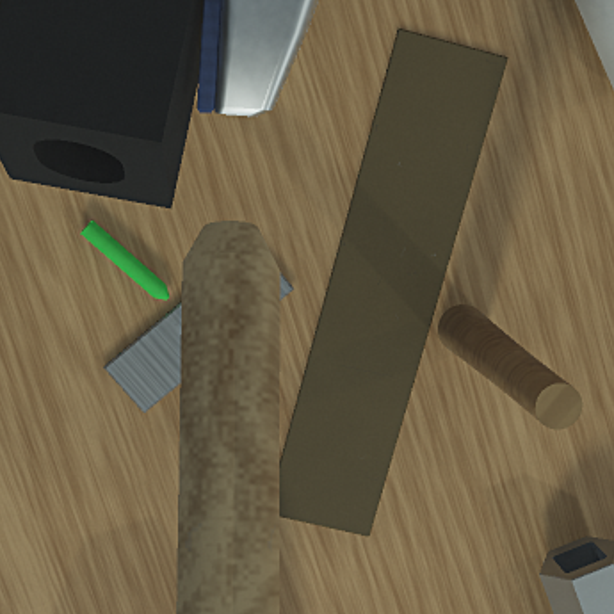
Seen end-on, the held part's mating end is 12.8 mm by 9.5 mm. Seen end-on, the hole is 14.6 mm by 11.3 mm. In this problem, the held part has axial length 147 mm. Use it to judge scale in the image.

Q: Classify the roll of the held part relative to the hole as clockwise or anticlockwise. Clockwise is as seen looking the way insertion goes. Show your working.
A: Across its leading end, its midline runs from [205, 231] to [259, 229]
Matched to the hole, that would run from [204, 230] to [259, 231]
So it's rolled about 10° anticlockwise
Answer: Anticlockwise
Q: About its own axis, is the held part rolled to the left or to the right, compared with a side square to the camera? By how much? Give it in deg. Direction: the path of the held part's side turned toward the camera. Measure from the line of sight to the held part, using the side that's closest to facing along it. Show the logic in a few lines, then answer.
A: Across its leading end, its midline runs from [205, 231] to [259, 229]
Square to the camera, that would run from [204, 230] to [259, 231]
So it's rolled about 10° to the left
Answer: Left, 10°
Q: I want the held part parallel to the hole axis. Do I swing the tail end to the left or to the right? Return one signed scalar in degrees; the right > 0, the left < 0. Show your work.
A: Leading end at [232, 230]
30 mm back along its center line: [229, 523]
If it were straight, that would be at [174, 517]
The difference has a component of 54.9 px to the right
At about 10.05 px/mm, that's 54.9 / 10.05 = 5.5 mm
Its tail end leans asin(5.5 / 30) = 11° that way, so its leading end points to the left
Answer: -11
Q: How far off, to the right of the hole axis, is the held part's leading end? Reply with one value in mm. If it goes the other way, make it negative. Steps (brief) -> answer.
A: Leading end at [232, 230], hole at [79, 162]
Gap along the axis ≈ 11.8 mm
Pushed straight in, it lands at [253, 125]
Its miss has a component of 161.0 px to the right
Scale that way ≈ 8.71 px/mm
Offset = 161.0 / 8.71 = 18.5 mm
Answer: 18.5
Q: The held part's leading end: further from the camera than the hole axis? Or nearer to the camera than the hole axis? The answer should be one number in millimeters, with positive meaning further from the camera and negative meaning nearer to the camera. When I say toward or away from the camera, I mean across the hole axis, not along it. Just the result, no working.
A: -26.0
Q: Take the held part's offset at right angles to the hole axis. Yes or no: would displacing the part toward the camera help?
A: No
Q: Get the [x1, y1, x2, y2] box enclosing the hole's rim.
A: [33, 139, 124, 182]
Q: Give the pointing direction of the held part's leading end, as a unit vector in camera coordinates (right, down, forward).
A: [0.01, -0.98, 0.19]
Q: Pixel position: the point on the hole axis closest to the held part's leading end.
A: [58, 252]
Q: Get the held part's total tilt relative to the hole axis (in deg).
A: 11°
